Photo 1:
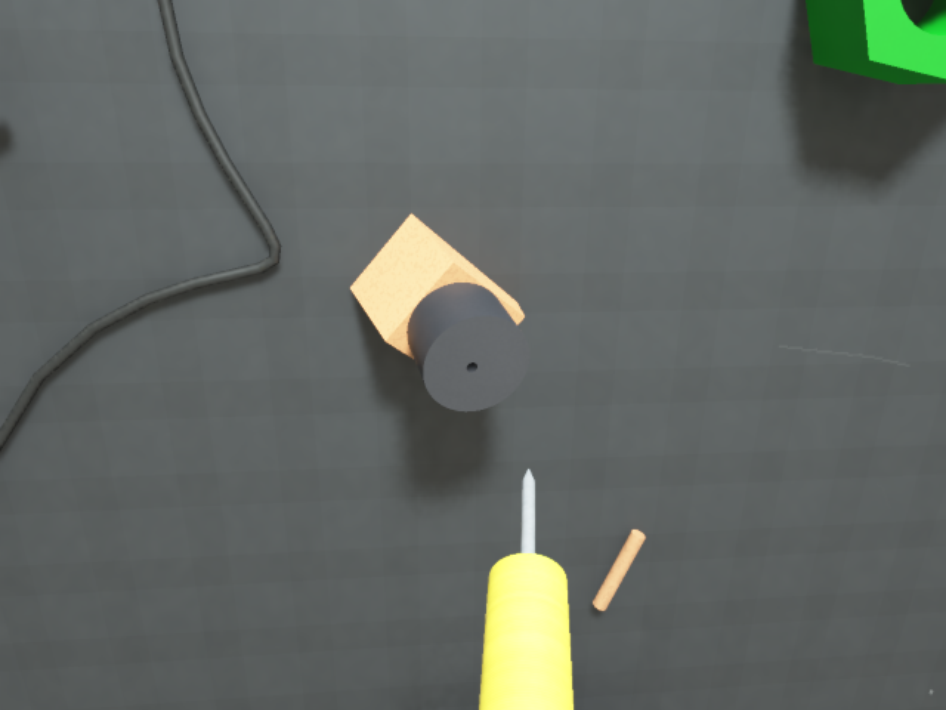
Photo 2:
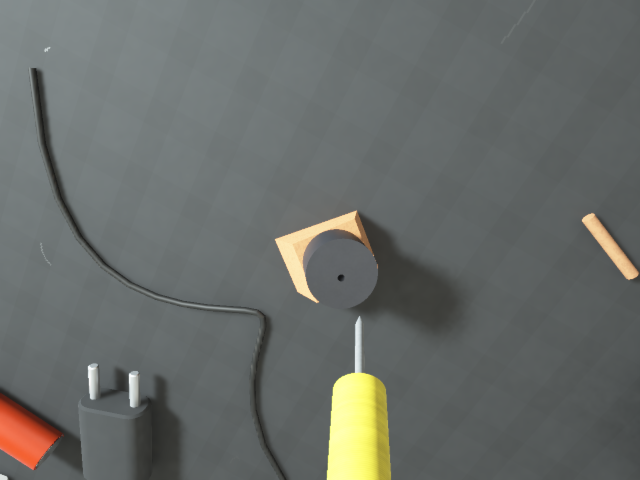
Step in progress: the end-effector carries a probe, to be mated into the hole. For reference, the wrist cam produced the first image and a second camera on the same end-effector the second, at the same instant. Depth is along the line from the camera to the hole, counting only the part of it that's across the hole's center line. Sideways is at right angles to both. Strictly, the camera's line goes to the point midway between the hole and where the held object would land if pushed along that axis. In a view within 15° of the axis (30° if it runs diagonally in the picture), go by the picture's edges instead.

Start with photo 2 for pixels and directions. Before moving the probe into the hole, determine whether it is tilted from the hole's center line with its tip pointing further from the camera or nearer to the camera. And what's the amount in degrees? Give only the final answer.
nearer, 13°

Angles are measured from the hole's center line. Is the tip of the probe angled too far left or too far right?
Too far right

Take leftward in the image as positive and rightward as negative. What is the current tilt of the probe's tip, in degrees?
-17°
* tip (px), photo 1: (528, 469)
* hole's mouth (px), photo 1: (472, 367)
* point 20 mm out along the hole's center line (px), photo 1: (502, 423)
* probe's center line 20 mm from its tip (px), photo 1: (527, 560)
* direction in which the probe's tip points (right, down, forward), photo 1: [0.08, -0.51, 0.86]
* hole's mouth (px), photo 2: (341, 277)
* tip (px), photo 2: (359, 316)
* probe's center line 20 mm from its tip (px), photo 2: (359, 377)
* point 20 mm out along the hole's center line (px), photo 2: (351, 298)
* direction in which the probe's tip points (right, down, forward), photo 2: [0.08, -0.51, 0.86]
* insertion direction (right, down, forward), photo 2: [-0.10, -0.21, 0.97]
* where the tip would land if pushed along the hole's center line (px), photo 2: (340, 277)
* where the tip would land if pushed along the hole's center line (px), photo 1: (472, 366)

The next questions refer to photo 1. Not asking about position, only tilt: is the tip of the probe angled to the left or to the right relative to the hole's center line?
right
